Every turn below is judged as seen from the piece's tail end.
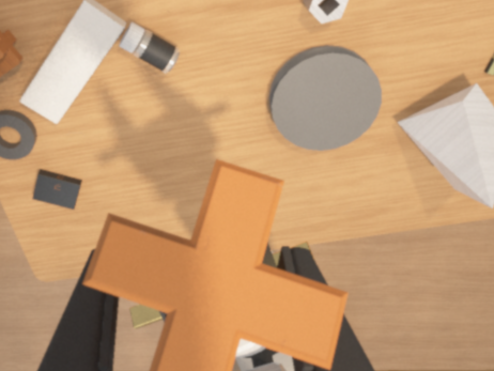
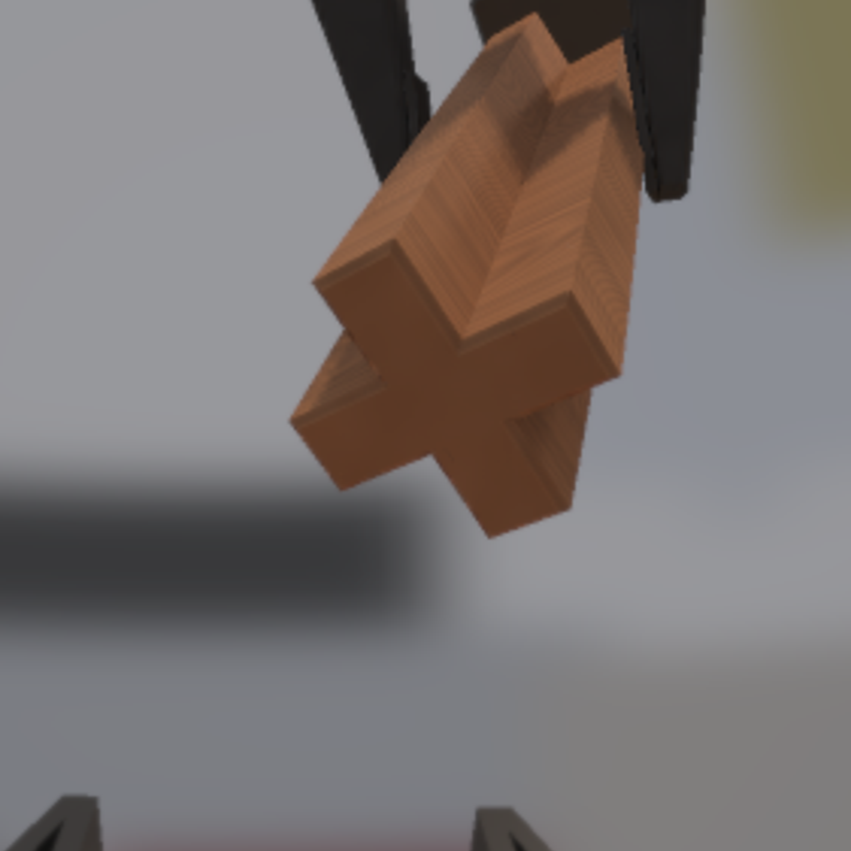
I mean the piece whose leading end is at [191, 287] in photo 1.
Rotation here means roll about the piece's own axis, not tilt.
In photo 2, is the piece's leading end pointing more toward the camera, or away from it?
Toward
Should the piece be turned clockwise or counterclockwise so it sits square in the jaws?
Counterclockwise
